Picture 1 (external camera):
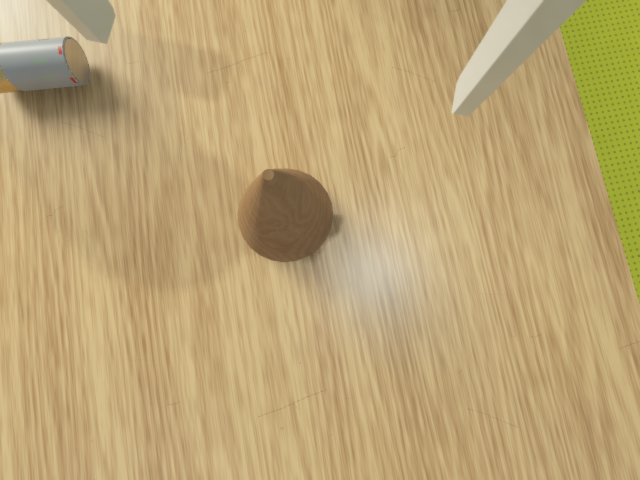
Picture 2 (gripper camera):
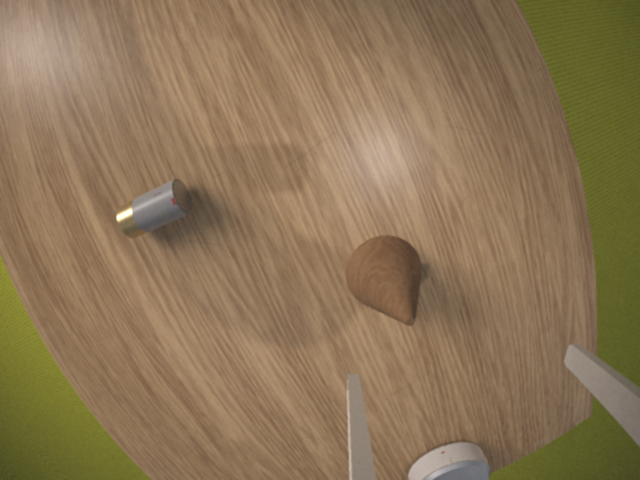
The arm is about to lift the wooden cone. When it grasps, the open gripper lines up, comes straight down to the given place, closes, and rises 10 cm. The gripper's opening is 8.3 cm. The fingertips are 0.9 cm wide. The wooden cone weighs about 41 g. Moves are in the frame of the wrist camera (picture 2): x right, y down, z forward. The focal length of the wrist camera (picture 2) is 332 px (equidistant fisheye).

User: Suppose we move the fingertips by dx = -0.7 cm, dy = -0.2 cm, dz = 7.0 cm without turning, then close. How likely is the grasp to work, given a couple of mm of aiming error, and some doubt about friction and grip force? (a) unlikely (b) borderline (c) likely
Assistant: b

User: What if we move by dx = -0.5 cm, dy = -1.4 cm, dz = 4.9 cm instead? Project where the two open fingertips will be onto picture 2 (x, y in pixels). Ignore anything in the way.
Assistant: [336, 310] and [500, 299]

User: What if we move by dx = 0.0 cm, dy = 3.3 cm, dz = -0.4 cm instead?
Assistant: [355, 468] and [556, 430]

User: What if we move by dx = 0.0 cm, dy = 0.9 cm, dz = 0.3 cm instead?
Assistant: [356, 401] and [558, 371]
